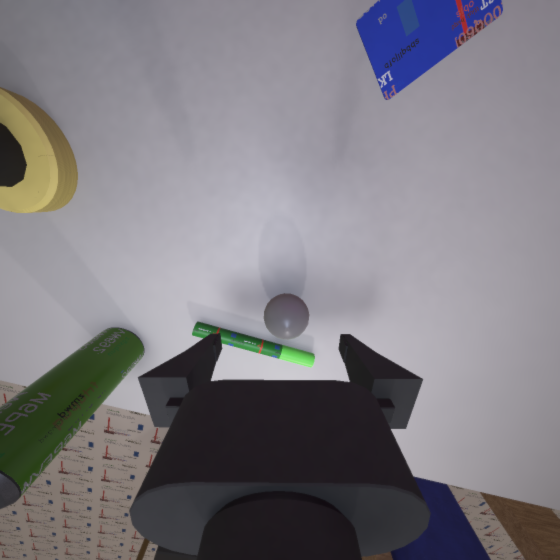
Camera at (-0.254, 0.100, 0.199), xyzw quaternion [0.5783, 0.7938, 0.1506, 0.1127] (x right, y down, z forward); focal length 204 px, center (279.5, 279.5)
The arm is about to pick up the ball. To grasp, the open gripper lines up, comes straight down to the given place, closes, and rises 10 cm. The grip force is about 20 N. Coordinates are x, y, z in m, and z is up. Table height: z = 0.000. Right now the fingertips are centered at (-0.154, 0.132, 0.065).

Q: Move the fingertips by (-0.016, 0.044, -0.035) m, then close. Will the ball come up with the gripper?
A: No.

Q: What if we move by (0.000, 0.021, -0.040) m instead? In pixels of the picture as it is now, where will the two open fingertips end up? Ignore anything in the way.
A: (253, 319) and (348, 320)

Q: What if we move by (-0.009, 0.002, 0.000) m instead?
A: (226, 333) and (346, 333)

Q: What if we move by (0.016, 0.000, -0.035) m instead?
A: (227, 330) and (323, 331)

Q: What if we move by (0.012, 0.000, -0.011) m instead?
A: (222, 343) and (330, 343)

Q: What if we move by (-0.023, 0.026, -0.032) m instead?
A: (264, 305) and (366, 306)

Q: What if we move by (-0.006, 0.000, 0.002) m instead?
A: (222, 336) and (343, 337)
